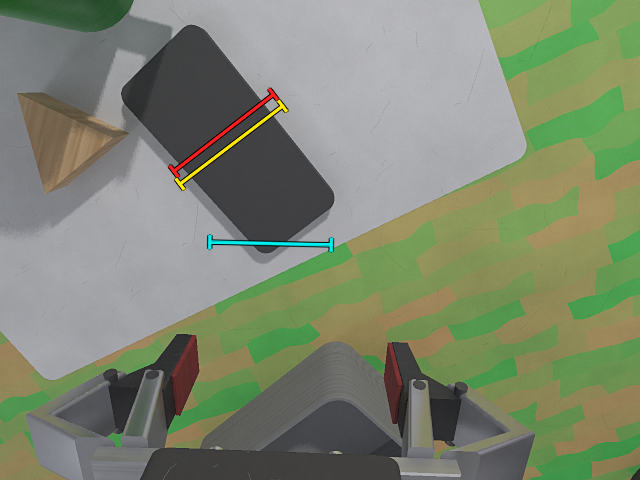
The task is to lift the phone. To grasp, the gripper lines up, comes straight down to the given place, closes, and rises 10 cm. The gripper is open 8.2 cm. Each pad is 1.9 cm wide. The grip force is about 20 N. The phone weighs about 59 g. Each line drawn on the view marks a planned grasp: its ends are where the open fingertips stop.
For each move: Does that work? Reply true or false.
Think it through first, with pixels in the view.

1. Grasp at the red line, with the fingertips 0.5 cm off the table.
Open fingertips: [173, 171] and [273, 94]
Way in: clear.
The fingers overlap it by 0.4 cm from their tips.
Width at the pads: 6.6 cm
Once gripped, the pads press on it head-on.
Weight: about 59 g
Center of mass: [233, 149], 1.1 cm horizontally from the middle of where it's gripped
The pads can hold that.
Answer: true
